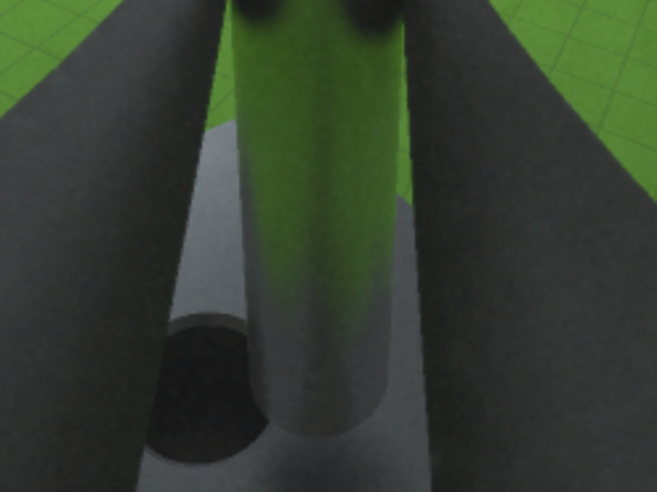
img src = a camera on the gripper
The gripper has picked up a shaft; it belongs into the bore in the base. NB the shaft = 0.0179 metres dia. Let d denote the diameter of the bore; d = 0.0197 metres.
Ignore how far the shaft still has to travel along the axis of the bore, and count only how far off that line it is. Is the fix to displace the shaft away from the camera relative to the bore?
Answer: Yes

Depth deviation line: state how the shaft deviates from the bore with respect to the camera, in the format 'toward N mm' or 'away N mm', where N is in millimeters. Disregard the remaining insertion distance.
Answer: toward 2 mm

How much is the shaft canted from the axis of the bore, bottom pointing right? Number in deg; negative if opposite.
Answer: 5

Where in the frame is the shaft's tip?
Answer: (319, 369)

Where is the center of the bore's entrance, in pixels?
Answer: (204, 384)

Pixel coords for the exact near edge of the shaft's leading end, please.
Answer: (317, 437)

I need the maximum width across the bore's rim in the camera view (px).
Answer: 152 px

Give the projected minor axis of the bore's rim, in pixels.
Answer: 136 px

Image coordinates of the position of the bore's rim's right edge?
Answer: (277, 388)

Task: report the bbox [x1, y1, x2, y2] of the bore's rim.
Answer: [128, 319, 277, 458]

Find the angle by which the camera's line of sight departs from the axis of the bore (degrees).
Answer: 35 degrees

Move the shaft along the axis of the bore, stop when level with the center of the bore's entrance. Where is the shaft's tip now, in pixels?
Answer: (314, 406)
